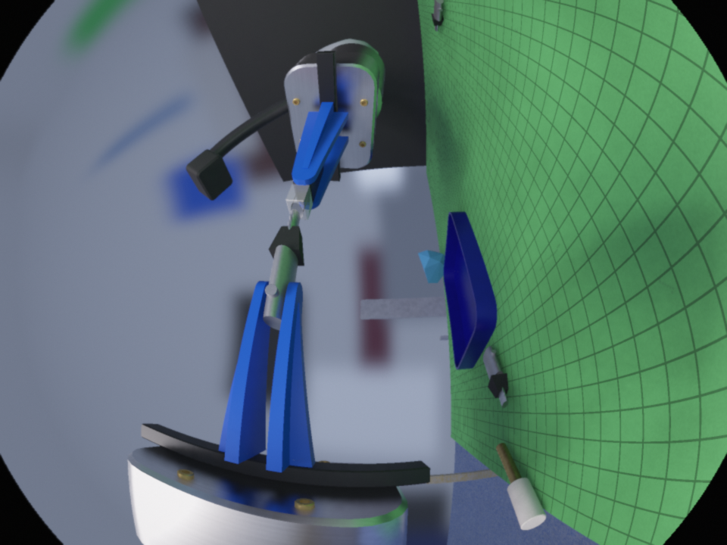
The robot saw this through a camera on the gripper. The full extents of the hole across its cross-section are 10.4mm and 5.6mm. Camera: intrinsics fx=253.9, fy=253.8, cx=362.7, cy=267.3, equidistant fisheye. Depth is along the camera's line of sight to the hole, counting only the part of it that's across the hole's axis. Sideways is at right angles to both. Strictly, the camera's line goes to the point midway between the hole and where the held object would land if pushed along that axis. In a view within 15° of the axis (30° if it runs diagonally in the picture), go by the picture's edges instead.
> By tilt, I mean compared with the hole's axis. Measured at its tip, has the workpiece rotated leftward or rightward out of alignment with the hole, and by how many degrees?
Leftward, 5°

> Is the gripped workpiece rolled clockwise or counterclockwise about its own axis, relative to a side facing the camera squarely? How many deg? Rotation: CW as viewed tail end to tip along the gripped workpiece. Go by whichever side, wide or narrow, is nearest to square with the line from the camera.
18° counterclockwise
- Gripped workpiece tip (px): [295, 215]
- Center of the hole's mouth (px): [297, 210]
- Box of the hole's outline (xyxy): [291, 203, 303, 217]
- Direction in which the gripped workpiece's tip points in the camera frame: [0.01, -0.87, 0.49]
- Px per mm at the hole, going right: 2.1
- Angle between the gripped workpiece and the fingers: 0°
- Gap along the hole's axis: 0.28 cm
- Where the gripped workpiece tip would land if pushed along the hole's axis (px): [297, 210]
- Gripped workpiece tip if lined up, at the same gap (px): [295, 215]
